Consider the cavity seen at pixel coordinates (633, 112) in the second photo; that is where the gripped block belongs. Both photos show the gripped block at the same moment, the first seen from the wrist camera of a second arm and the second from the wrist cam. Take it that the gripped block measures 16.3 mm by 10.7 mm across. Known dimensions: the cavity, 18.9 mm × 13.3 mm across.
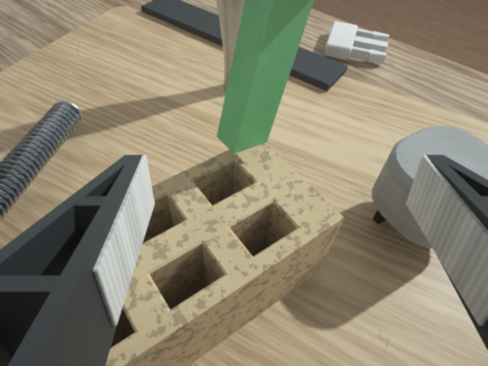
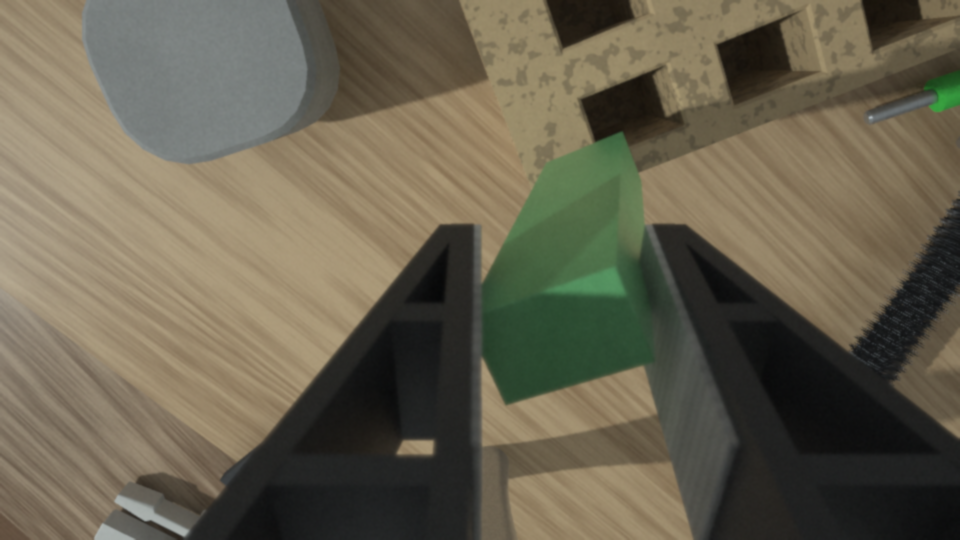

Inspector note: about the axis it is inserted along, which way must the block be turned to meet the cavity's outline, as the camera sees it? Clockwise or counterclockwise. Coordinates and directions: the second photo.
clockwise

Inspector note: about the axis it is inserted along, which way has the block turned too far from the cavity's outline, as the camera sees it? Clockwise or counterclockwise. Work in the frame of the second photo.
counterclockwise

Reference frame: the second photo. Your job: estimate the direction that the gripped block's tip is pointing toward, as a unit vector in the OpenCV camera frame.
[0.20, -0.35, 0.92]

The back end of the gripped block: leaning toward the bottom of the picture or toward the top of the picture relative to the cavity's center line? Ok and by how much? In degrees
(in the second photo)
down, 4°

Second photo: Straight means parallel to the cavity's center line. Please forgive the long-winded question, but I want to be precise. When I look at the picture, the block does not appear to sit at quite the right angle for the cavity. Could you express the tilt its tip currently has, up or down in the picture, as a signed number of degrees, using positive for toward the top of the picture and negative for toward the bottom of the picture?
+4°

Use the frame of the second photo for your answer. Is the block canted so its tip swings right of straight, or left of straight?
Right

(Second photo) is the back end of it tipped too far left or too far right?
left

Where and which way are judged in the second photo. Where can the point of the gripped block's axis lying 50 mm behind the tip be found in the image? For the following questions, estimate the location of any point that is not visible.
(576, 251)

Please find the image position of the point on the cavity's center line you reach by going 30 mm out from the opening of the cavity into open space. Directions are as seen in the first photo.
(224, 119)

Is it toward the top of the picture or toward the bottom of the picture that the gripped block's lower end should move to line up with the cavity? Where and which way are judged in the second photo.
up

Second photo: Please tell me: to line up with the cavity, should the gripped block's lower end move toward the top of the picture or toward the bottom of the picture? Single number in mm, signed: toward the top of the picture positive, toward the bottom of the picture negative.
11.2

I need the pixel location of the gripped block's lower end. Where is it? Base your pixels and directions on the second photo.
(593, 171)

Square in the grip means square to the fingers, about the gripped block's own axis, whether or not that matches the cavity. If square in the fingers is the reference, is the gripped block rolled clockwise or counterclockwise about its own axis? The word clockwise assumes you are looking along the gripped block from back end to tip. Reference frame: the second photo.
counterclockwise

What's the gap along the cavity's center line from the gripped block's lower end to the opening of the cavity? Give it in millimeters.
8.8 mm

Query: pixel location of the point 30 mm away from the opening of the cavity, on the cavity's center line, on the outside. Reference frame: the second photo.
(671, 123)

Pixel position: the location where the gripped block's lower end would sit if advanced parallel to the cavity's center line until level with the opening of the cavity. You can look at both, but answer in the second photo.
(586, 165)

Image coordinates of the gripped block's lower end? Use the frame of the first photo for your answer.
(242, 139)

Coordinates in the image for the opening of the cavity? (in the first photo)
(224, 181)

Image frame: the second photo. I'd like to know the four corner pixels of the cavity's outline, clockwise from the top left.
(580, 99), (667, 64), (685, 125), (601, 158)

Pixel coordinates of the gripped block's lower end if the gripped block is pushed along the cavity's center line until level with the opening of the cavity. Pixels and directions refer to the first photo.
(241, 155)

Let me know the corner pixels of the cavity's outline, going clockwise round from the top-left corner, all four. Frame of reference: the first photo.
(192, 180), (234, 159), (255, 181), (212, 204)
